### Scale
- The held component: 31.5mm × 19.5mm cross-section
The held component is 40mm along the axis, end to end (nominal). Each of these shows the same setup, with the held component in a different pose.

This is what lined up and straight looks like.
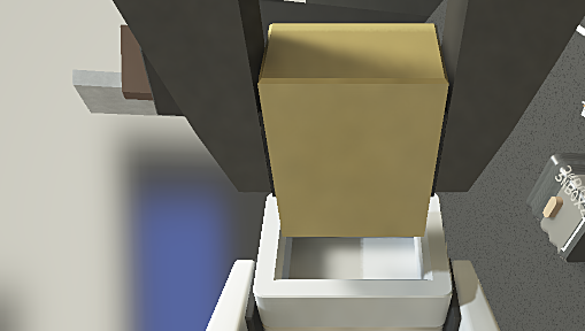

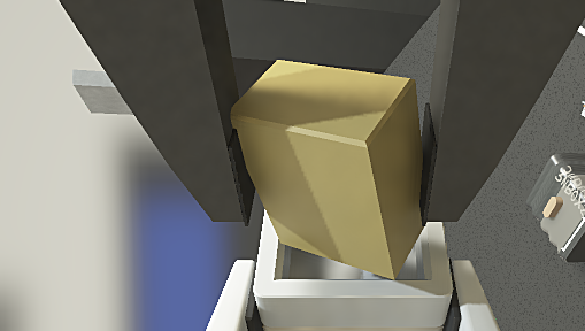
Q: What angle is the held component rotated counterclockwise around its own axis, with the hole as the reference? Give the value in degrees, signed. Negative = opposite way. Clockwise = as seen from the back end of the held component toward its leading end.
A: -28
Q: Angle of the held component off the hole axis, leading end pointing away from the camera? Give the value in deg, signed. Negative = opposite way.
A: 1
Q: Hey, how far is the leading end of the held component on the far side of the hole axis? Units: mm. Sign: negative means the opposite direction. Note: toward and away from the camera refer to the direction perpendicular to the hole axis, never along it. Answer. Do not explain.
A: -1
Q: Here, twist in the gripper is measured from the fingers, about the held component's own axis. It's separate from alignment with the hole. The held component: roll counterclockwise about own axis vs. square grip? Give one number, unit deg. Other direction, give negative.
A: -28
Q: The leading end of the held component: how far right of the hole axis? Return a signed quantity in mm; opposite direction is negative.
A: 0
